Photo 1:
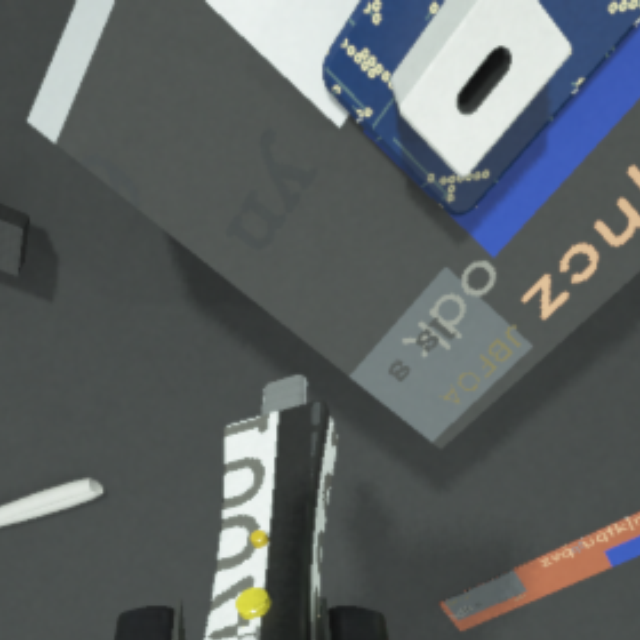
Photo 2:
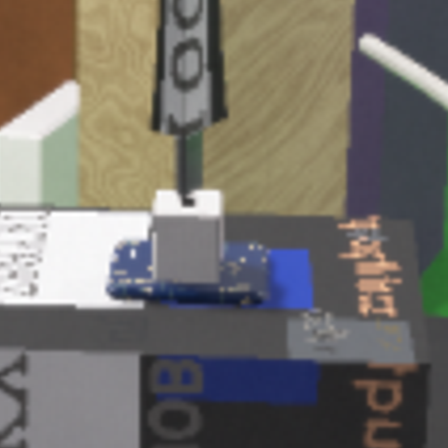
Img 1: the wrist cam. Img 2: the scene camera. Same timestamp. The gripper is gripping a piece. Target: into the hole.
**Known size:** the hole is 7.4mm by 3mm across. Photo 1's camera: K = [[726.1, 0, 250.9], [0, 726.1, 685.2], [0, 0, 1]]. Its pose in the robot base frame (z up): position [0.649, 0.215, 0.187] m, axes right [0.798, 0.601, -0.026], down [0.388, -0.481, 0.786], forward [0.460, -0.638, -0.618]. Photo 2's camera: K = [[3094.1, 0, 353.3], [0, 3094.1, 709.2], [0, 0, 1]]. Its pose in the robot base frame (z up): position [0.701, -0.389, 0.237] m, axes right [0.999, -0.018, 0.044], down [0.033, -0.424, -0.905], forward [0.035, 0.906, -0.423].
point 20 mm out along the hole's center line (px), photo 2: [190, 102]
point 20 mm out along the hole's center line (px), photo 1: [514, 130]
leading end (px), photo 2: [189, 191]
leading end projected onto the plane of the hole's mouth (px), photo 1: [285, 341]
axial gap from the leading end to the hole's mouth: 13.8 mm
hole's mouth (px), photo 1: [483, 81]
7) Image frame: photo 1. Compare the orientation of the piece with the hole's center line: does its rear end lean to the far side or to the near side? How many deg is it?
1.3° to the far side
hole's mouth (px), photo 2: [188, 201]
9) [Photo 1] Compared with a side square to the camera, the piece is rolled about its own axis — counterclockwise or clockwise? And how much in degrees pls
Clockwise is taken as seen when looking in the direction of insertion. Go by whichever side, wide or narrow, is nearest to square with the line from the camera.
23.4° counterclockwise
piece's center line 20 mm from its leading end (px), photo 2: [189, 85]
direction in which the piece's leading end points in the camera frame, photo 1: [0.08, -0.81, 0.58]
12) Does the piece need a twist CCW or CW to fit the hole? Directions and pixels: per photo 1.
It needs a 32.4° twist CCW.
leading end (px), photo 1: [285, 385]
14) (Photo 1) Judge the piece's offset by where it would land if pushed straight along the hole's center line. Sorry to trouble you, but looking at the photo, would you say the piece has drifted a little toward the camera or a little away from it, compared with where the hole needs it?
away
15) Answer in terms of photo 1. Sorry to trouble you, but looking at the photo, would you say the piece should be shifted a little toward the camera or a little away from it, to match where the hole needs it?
toward
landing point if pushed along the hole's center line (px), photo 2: [187, 263]
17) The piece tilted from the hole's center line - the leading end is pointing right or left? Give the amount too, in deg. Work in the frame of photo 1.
3.6° right
